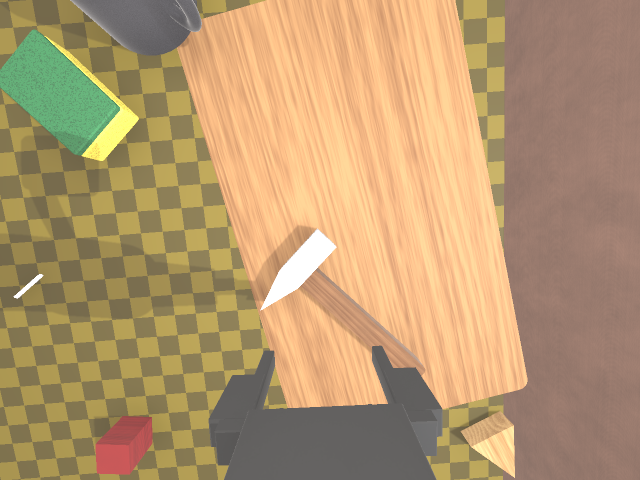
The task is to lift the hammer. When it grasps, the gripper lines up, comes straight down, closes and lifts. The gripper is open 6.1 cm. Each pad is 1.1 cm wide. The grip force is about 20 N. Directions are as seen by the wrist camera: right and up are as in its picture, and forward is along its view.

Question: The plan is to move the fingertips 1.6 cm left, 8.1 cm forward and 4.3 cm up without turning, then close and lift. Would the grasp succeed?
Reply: Yes.

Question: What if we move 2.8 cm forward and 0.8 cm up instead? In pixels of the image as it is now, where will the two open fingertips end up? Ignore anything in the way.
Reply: (282, 328) and (363, 324)

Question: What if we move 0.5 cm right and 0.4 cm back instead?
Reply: (282, 361) and (382, 357)

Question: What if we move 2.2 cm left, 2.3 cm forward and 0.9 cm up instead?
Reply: (250, 328) and (334, 325)

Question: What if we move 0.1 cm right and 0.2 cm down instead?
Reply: (276, 360) and (373, 356)

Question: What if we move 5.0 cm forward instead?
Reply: (286, 328) and (358, 325)

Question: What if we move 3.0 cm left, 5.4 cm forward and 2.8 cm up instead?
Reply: (252, 293) and (323, 290)

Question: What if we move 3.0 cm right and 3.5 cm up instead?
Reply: (322, 301) and (419, 297)
